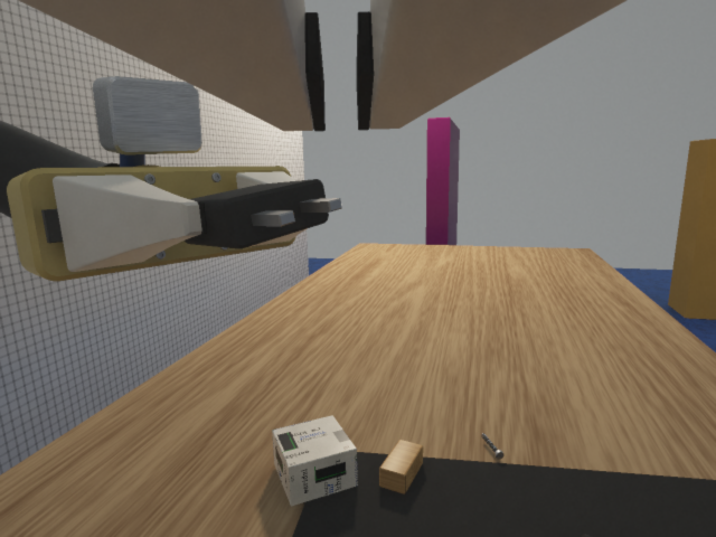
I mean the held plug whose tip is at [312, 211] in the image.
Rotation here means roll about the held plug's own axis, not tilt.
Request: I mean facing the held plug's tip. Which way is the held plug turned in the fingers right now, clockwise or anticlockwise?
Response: anticlockwise
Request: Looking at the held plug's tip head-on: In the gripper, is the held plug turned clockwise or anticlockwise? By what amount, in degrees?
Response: 8 degrees anticlockwise
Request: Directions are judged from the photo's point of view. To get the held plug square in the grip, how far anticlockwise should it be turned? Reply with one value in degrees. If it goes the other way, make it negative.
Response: -8
